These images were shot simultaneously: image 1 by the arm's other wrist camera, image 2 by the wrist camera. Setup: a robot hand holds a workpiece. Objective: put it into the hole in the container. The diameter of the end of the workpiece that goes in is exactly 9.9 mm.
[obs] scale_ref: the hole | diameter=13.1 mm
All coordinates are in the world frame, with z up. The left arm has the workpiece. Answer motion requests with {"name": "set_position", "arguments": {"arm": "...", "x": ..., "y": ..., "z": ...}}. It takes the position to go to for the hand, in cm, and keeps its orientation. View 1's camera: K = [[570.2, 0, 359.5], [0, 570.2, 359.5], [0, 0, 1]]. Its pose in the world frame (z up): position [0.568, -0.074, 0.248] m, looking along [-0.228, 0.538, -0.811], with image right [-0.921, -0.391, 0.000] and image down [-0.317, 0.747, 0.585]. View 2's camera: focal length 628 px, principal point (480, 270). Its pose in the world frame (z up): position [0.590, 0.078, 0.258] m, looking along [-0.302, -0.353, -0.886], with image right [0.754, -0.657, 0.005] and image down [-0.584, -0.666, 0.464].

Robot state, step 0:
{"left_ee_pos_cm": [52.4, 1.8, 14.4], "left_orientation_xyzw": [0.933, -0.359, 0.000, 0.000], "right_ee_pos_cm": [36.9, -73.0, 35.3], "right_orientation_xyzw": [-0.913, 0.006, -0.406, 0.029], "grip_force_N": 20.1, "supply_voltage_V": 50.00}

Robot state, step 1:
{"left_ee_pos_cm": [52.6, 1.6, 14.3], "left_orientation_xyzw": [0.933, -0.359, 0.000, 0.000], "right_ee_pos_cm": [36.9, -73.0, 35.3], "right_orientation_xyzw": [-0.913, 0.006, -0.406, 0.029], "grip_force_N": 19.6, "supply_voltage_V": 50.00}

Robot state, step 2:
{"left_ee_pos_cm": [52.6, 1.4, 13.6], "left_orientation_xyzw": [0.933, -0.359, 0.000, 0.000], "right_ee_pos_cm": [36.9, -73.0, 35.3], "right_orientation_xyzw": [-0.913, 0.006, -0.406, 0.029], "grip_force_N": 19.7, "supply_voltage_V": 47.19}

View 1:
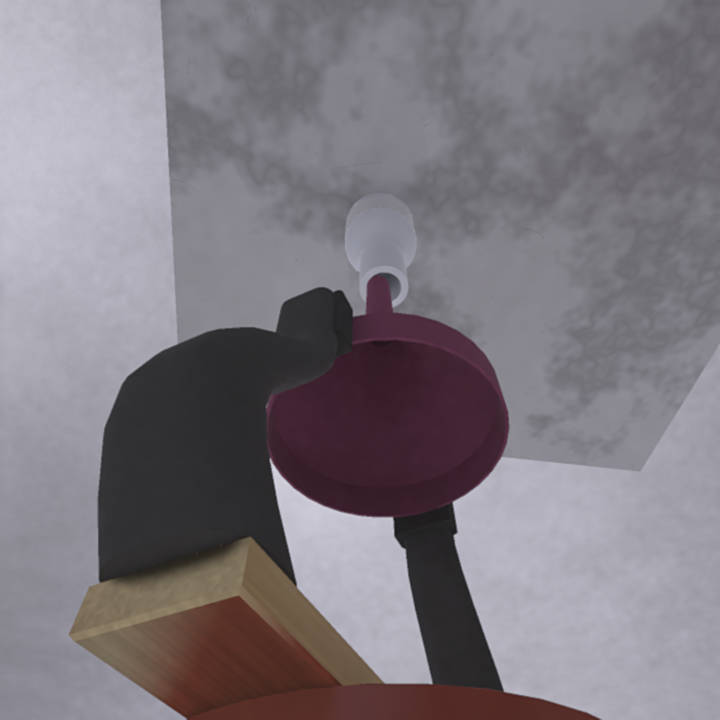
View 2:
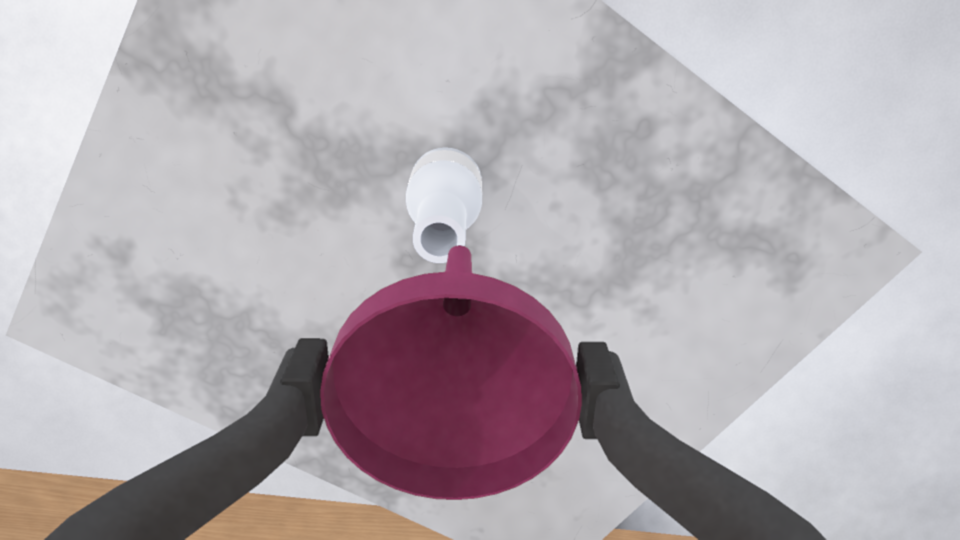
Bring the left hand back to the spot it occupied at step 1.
{"name": "set_position", "arguments": {"arm": "left", "x": 52.6, "y": 1.6, "z": 14.3}}
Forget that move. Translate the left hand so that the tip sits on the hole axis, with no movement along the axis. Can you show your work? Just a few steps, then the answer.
Now at [52.6, 1.4, 13.6]
Move by [-0.5, 0.5, 0.0]
x: 52.6 - 0.5 = 52.1
y: 1.4 + 0.5 = 1.9
z: 13.6 + 0.0 = 13.6
Final answer: {"name": "set_position", "arguments": {"arm": "left", "x": 52.1, "y": 1.9, "z": 13.6}}
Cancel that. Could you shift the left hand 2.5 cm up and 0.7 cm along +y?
{"name": "set_position", "arguments": {"arm": "left", "x": 52.6, "y": 2.1, "z": 16.1}}
